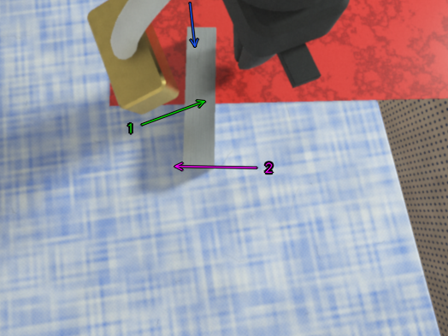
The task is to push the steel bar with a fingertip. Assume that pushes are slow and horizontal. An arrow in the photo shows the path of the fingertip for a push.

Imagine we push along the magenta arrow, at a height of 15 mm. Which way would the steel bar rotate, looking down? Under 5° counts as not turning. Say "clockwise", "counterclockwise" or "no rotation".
clockwise
